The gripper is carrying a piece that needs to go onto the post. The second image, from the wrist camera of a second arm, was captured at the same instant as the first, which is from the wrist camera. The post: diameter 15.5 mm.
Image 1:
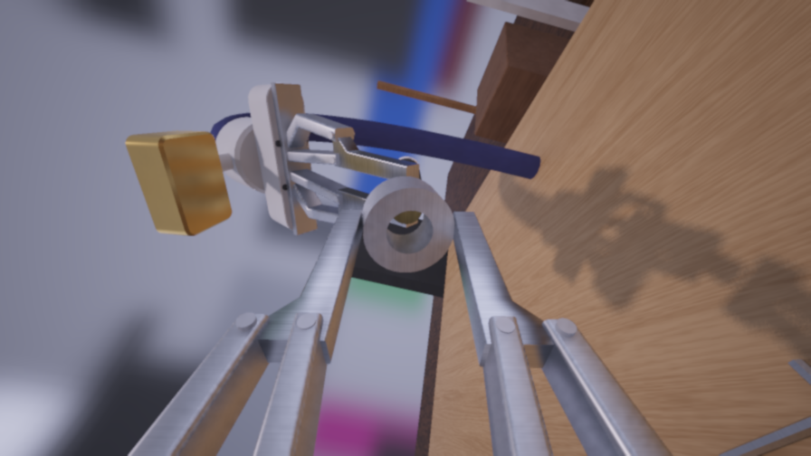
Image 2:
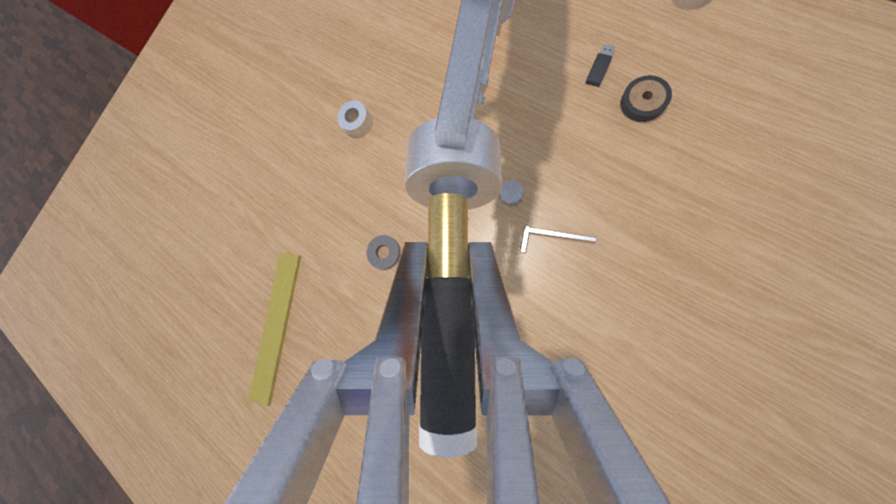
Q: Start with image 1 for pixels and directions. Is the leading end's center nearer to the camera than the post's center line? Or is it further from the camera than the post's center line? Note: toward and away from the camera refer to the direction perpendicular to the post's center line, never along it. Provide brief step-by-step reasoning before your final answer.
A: Image 1: leading end at [403, 216], post at [406, 209]
Image 2: leading end at [453, 189], post at [448, 200]
Let g be the gap along the axis, d the offset away from image 1's camera, and s the offset to the right in image 1
s ≈ -1.4 mm
In image 1 it looks 3.2 mm out along the axis: 0.33 g + 0.94 d + 0.01 s = 3.2
In image 2 it looks 4.0 mm out along the axis: 0.95 g - 0.32 s = 4.0
Solving: g = 3.7 mm, d = 2.1 mm
Answer: further
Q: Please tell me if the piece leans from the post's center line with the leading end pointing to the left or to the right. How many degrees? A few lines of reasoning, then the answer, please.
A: Leading end at [403, 216]
10 mm back along its center line: [406, 224]
If it were straight, that would be at [402, 224]
The difference has a component of 3.7 px to the right
At about 2.3 px/mm, that's 3.7 / 2.3 = 1.6 mm
Its tail end leans asin(1.6 / 10) = 9° that way, so its leading end points to the left
Answer: left, 9°
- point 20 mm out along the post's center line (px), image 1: [406, 225]
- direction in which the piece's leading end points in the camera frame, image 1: [-0.16, -0.40, 0.90]
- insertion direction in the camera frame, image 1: [0.00, -0.40, 0.92]
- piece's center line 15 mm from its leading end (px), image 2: [453, 157]
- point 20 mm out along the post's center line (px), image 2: [448, 152]
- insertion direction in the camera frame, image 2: [0.00, 0.99, -0.17]
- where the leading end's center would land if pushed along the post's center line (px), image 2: [453, 198]
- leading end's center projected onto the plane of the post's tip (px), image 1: [403, 213]
